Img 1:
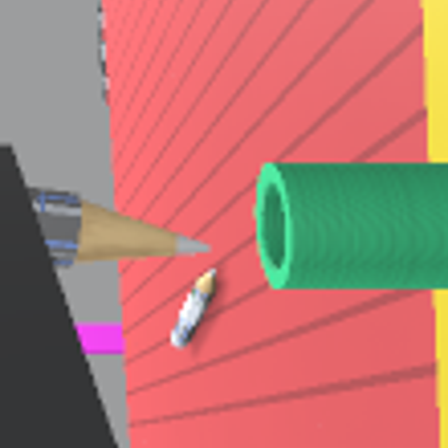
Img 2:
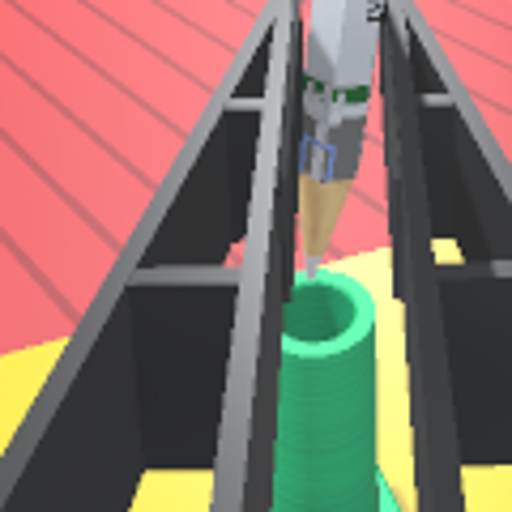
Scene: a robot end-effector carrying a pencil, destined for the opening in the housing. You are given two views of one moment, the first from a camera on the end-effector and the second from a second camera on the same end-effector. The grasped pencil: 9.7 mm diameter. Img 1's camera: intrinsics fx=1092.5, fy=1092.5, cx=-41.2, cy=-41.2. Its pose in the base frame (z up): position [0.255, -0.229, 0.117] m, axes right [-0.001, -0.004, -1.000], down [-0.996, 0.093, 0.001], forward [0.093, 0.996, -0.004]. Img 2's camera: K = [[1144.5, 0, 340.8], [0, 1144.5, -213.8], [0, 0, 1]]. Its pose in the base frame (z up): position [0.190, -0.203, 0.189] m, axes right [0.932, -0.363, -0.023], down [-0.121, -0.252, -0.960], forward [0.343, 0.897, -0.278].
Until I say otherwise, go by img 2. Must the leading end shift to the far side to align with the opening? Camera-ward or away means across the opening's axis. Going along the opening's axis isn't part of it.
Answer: yes
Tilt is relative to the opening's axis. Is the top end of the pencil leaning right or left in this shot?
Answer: Right.
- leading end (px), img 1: (208, 248)
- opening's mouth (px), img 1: (272, 225)
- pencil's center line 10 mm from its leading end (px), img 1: (134, 238)
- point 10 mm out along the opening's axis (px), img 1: (199, 225)
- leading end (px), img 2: (310, 278)
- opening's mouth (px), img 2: (315, 310)
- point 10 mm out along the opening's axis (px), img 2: (313, 250)
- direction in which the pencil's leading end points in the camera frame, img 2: [-0.12, 0.95, 0.27]
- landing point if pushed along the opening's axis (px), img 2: (312, 340)
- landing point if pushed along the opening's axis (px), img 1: (284, 248)
